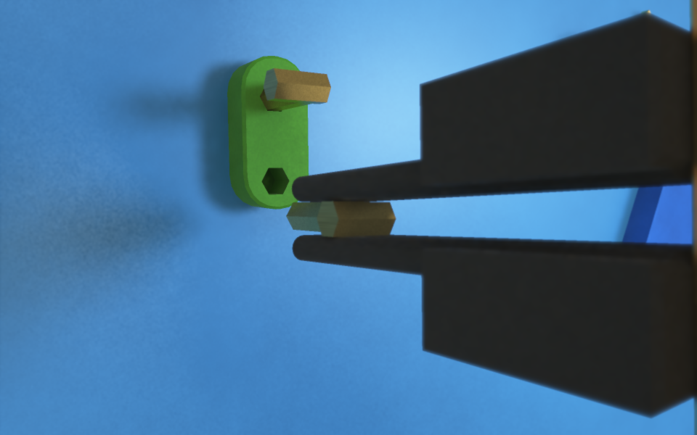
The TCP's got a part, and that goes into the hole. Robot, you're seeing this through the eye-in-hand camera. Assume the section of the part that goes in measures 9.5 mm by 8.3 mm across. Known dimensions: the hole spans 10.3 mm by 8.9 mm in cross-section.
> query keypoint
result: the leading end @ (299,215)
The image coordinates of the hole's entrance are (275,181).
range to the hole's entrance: 17.6 cm
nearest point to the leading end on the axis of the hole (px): (304,182)
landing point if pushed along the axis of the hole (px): (271,211)
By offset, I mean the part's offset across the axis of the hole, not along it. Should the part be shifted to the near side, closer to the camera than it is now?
No
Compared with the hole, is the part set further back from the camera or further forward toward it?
Further forward
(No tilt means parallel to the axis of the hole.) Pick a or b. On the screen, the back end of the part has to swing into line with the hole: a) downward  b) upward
a
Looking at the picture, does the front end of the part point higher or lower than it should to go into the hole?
lower
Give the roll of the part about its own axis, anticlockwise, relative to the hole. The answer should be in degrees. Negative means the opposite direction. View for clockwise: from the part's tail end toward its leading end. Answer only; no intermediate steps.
-3
